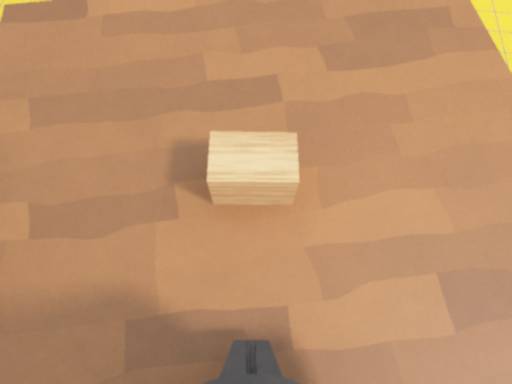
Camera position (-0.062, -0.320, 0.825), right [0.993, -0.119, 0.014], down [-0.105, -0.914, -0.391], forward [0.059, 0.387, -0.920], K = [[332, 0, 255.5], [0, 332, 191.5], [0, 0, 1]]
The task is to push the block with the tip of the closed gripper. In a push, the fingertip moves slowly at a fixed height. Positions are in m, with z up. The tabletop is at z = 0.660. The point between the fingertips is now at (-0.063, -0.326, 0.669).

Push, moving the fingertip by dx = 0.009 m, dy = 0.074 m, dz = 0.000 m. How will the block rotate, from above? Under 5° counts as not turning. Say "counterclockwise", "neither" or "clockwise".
neither

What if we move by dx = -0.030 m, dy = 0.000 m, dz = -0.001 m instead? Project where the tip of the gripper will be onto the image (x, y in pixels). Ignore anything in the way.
(179, 357)
